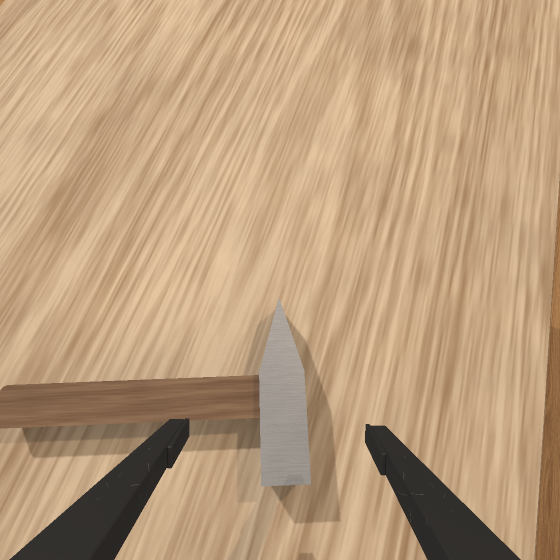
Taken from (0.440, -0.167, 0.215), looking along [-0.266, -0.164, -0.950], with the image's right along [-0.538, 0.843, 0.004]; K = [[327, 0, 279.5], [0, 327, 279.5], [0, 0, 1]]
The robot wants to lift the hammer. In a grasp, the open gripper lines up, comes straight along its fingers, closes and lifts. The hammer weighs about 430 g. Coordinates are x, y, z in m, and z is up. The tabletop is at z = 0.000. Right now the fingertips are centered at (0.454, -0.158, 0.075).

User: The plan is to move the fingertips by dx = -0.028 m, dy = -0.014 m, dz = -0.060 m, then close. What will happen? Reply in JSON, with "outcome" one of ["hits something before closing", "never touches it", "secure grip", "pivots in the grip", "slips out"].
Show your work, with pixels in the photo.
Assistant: Open fingertips: (224, 358) and (340, 362)
Their height above the table: 0.015 m
Way in: clear.
The fingers overlap it by 0.012 m from their tips.
Width at the pads: 0.025 m
Once gripped, the pads press on it about 10° from head-on.
Weight: about 430 g
Center of mass: (269, 401)
The pads can hold that.
Answer: {"outcome": "secure grip"}

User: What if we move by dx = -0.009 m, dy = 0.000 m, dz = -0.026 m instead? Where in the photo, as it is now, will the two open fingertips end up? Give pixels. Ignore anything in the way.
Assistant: (215, 404) and (359, 408)

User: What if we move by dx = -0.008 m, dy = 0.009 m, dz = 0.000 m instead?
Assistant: (221, 421) and (395, 427)
